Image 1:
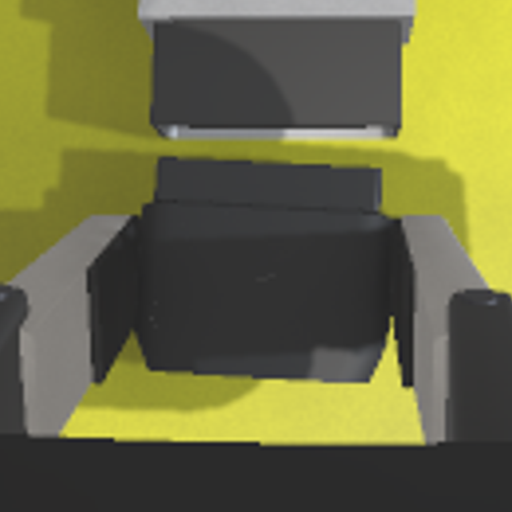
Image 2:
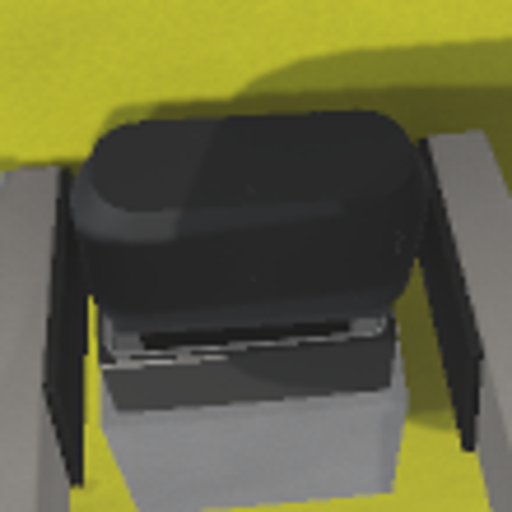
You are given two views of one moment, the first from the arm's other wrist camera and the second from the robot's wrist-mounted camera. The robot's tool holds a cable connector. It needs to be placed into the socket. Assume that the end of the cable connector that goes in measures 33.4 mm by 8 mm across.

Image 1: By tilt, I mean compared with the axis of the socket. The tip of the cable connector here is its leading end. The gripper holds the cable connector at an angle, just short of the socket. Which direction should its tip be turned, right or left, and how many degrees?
Left, 3 degrees
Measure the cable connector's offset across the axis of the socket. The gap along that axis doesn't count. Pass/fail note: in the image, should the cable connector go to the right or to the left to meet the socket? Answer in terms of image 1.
To the right
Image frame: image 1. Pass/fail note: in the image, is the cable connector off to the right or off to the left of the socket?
Off to the left
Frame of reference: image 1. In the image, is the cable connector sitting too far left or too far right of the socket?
Left
